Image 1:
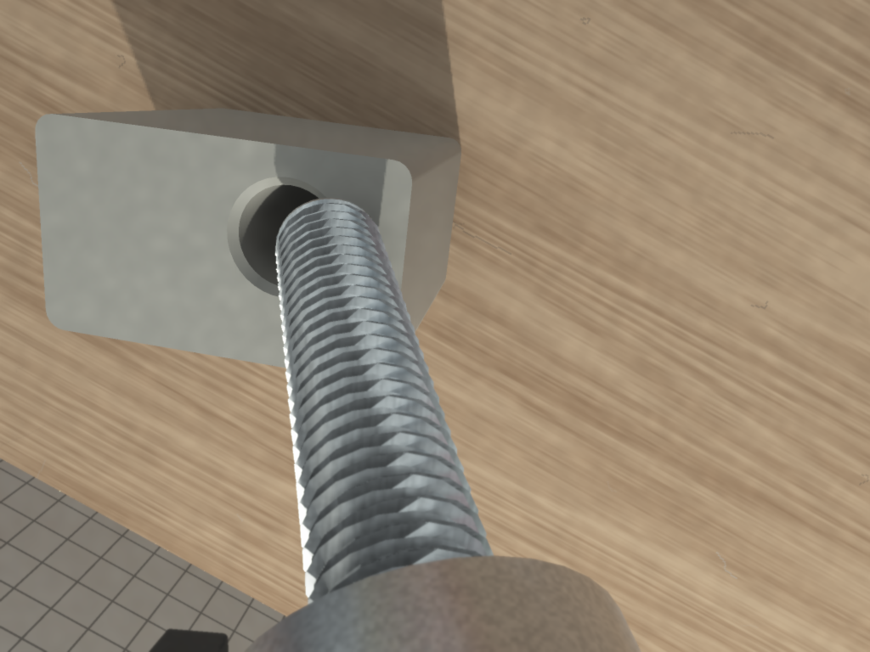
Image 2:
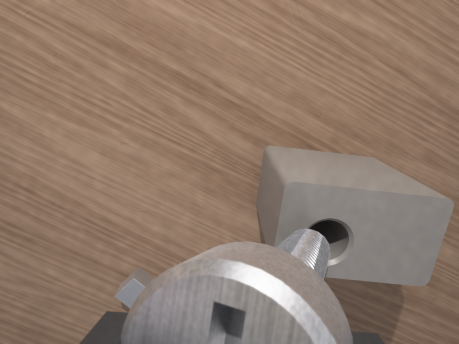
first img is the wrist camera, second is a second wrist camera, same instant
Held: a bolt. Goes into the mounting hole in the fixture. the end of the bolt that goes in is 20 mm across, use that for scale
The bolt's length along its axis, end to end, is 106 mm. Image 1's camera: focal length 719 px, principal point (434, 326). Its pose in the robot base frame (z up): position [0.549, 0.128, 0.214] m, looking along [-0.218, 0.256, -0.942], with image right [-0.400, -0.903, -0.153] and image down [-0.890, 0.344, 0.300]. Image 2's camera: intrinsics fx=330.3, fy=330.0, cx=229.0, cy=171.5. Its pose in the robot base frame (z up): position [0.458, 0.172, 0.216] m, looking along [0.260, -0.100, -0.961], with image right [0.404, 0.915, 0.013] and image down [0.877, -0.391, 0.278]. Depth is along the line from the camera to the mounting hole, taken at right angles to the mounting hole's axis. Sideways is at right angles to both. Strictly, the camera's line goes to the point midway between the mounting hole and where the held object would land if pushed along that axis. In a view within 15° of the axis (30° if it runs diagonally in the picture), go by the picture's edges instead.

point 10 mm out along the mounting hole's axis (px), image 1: (266, 249)

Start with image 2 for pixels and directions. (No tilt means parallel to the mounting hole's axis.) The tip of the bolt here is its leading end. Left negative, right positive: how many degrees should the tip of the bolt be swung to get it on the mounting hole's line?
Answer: -10°

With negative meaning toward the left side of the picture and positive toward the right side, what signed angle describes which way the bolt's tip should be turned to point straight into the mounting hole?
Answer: -10°
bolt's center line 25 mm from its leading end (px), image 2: (299, 263)
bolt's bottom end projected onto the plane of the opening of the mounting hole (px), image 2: (304, 243)
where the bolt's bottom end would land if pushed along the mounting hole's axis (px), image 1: (337, 237)
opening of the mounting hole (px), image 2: (327, 242)
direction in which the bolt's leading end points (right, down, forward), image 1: [-0.22, -0.55, 0.80]
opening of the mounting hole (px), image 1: (285, 239)
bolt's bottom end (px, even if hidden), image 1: (328, 243)
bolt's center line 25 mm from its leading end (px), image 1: (344, 315)
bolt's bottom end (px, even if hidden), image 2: (307, 250)
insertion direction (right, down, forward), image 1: [0.15, -0.30, 0.94]
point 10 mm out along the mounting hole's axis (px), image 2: (334, 253)

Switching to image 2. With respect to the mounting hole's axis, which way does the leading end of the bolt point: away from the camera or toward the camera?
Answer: away

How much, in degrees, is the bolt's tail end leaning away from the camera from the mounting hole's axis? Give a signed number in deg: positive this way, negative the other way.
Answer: -26
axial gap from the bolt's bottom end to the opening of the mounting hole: 5.9 mm
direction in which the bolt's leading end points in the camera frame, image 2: [0.35, 0.03, 0.94]
